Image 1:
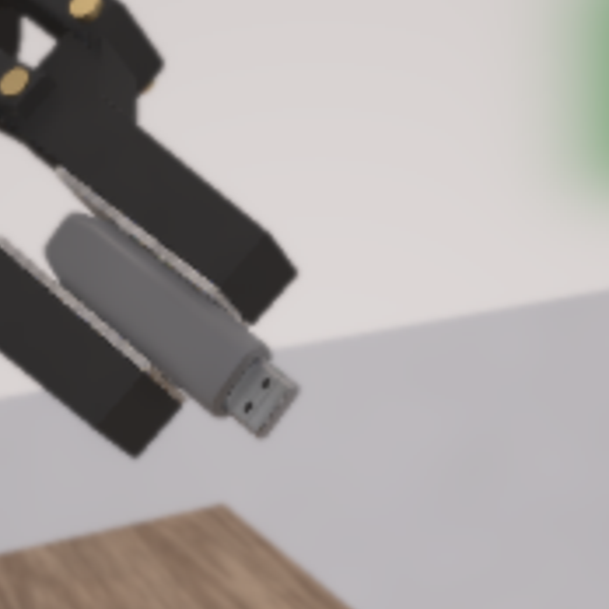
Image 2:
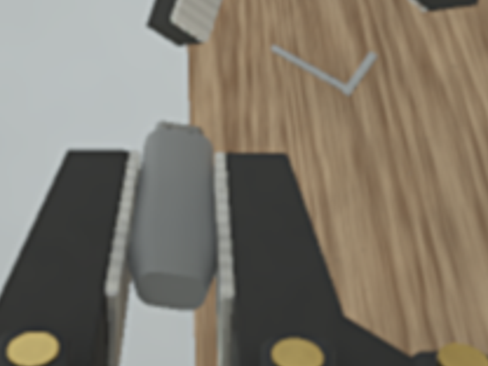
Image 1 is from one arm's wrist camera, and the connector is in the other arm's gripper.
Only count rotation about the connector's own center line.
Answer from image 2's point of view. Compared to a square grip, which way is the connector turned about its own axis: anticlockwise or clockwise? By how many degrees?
8° clockwise
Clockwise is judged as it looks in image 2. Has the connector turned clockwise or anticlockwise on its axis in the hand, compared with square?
Clockwise
